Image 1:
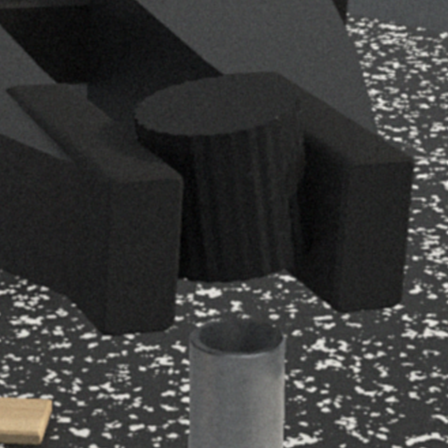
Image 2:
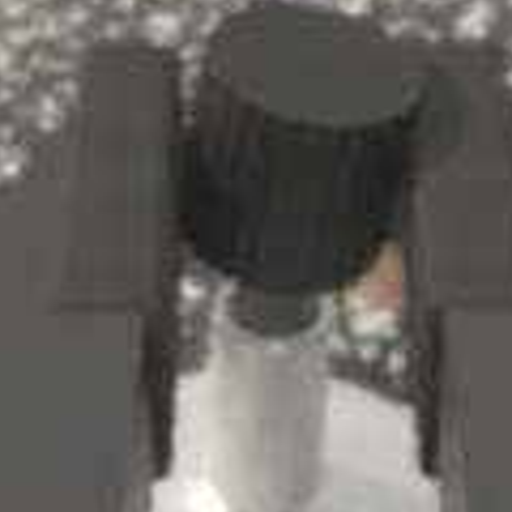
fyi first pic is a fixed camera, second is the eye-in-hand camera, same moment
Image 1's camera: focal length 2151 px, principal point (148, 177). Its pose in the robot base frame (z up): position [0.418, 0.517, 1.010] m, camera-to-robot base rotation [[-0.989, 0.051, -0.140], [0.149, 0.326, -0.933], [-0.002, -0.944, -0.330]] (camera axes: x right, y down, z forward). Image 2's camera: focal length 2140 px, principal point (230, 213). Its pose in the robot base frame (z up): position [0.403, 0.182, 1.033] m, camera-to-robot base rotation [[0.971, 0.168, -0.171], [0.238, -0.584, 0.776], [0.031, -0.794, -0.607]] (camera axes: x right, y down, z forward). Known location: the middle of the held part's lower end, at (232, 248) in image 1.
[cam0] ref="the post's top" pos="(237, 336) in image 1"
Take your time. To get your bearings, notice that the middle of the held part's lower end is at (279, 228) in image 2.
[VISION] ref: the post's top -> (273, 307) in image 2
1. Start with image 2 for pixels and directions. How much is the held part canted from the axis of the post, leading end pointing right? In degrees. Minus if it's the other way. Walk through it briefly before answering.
Leading end at (279, 228)
10 mm back along its center line: (301, 125)
If it were straight, that would be at (284, 124)
The difference has a component of 16.5 px right
At about 13.19 px/mm, that's 16.5 / 13.19 = 1.3 mm
Its back end leans asin(1.3 / 10) = 7° that way, so its leading end points left
So: -7

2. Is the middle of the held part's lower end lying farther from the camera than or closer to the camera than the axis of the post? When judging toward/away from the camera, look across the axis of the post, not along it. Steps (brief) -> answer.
Image 2: leading end at (279, 228), post at (273, 307)
Image 1: leading end at (232, 248), post at (237, 336)
Let g be the gap along the axis, d the offset away from image 2's camera, and s the offset to the right in image 2
s ≈ 0.1 mm
In image 2 it looks 6.2 mm out along the axis: 0.77 g + 0.64 d = 6.2
In image 1 it looks 9.1 mm out along the axis: 0.92 g - 0.37 d - 0.15 s = 9.1
Solving: g = 9.3 mm, d = -1.5 mm
So: Closer
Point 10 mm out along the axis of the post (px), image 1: (238, 247)
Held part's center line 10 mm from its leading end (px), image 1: (222, 158)
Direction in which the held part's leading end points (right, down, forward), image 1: [0.12, 0.92, 0.37]
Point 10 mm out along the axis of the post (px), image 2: (279, 209)
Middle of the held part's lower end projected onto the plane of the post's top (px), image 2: (273, 319)
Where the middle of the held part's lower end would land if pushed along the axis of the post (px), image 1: (231, 331)

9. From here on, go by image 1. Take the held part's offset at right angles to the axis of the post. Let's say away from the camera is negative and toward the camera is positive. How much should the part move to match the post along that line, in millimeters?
+1.4 mm

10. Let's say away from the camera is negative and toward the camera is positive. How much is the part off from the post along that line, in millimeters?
-1.4 mm
